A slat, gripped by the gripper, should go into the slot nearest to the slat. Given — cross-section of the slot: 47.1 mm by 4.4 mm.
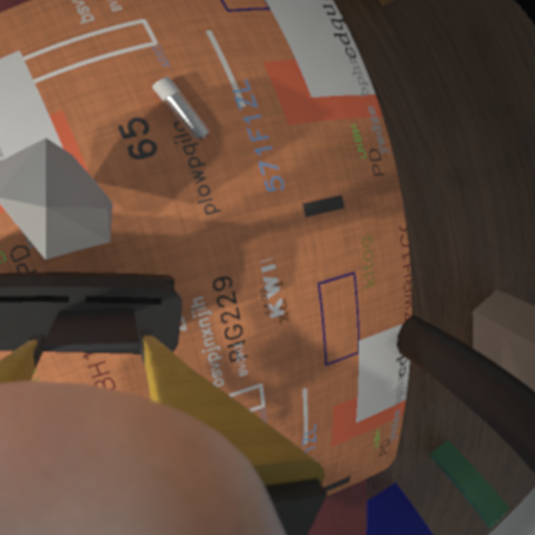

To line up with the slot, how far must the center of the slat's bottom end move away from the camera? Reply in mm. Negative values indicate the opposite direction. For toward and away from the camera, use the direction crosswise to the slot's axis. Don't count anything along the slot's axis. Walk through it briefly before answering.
Leading end at [96, 311], slot at [123, 300]
Gap along the axis ≈ 0.5 mm
Pushed straight in, it lands at [96, 311]
Its miss has a component of 11.1 px away from the camera
Scale that way ≈ 1.58 px/mm
Offset = 11.1 / 1.58 = 7.0 mm
So: -7.0
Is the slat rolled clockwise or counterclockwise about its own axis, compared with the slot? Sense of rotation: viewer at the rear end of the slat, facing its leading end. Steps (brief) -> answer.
Across its leading end, its midline runs from [59, 313] to [133, 310]
Matched to the slot, that would run from [59, 310] to [133, 312]
So it's rolled about 4° counterclockwise
So: Counterclockwise
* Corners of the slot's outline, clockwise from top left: [84, 295], [162, 298], [161, 305], [84, 302]
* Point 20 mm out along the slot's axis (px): [125, 309]
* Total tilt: 2 degrees
